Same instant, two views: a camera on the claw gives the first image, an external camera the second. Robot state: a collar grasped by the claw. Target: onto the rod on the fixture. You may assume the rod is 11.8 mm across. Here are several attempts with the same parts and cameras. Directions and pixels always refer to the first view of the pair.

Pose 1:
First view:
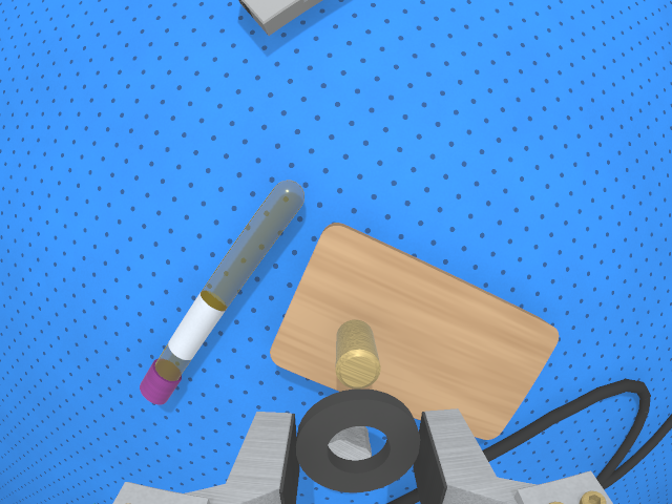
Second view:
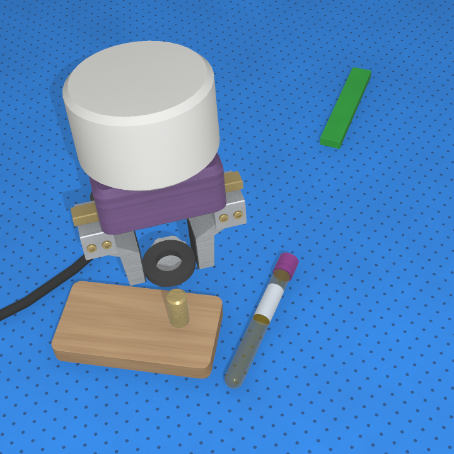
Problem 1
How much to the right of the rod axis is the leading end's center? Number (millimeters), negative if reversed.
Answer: -1.7
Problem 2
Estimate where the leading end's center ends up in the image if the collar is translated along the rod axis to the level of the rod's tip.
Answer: (355, 419)
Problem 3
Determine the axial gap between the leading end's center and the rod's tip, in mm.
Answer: 8.7 mm

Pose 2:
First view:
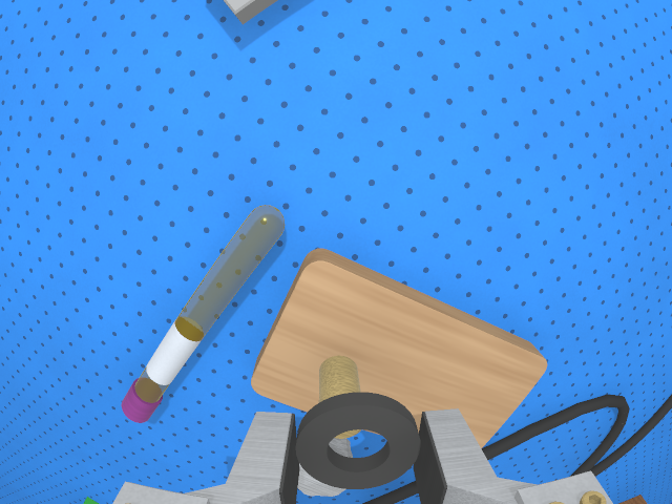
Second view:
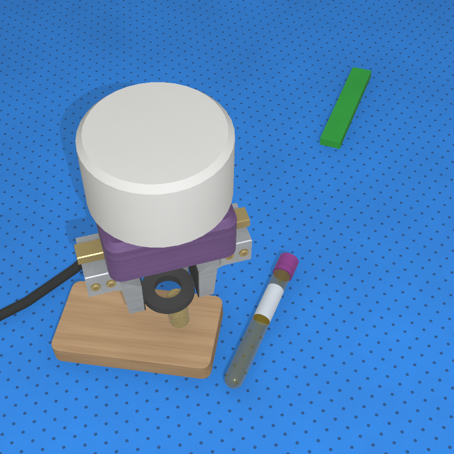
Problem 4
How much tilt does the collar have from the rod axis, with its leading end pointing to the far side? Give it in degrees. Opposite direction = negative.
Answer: 3.2
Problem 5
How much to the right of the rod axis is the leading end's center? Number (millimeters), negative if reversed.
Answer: 3.7
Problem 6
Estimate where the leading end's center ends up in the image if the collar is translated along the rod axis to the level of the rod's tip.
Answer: (356, 432)
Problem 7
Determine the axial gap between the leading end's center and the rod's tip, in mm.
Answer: 1.9 mm

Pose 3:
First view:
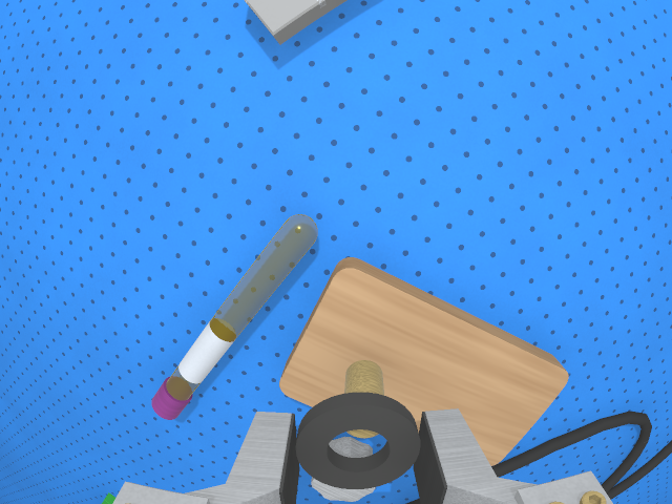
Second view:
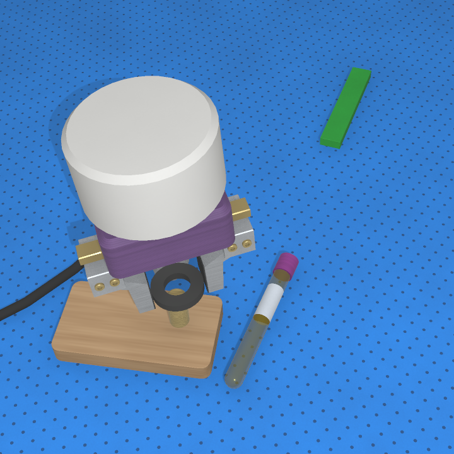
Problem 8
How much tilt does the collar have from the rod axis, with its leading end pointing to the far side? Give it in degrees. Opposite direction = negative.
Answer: 0.0
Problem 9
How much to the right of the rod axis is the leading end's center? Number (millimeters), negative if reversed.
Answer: -1.7
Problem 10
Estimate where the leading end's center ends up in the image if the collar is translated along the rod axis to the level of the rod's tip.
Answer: (357, 426)
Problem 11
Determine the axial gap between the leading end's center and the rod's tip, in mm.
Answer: 4.5 mm
